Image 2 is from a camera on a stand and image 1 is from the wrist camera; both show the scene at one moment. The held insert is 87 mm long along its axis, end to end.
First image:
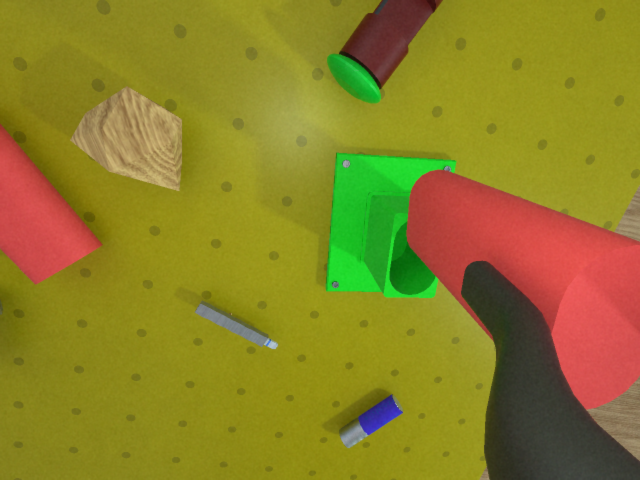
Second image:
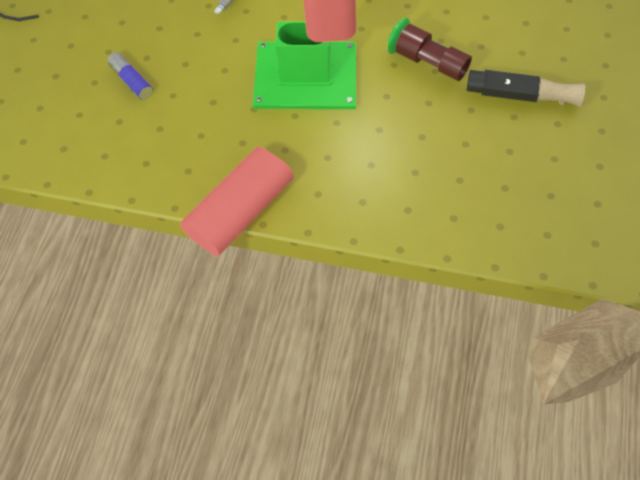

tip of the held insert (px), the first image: [433, 214]
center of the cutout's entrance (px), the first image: [415, 257]
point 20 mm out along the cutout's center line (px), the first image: [433, 274]
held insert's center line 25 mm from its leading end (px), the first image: [460, 233]
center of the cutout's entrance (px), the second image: [303, 33]
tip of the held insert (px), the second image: [331, 30]
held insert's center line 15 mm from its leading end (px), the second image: [330, 16]
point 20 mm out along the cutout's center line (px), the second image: [302, 15]
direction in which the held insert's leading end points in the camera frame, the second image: [0.06, 0.51, 0.86]
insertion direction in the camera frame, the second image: [0.02, 0.49, 0.87]
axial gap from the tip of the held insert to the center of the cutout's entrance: 6.2 mm
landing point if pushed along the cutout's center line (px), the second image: [331, 35]
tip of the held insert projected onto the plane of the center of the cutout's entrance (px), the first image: [428, 211]
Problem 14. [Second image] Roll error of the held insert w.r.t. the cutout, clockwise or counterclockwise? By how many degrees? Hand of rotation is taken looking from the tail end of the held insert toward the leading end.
5° counterclockwise
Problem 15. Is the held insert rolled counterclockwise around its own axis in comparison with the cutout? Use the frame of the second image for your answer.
yes
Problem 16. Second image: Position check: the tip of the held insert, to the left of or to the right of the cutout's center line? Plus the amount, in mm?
23.1 mm right
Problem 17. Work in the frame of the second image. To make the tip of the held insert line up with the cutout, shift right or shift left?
left
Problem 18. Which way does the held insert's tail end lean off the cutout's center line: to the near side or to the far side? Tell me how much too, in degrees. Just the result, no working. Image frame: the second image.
1° to the far side
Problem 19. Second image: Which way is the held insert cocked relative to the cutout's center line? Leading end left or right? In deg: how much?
2° right
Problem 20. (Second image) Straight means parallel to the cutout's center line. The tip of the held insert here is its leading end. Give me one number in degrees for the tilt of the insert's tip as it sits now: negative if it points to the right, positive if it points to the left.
-2°
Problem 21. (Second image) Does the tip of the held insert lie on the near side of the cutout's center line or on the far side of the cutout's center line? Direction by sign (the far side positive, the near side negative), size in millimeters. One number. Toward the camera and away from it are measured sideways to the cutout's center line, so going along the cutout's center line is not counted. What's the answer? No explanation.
-3.3
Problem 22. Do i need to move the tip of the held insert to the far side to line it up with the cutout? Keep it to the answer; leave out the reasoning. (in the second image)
yes
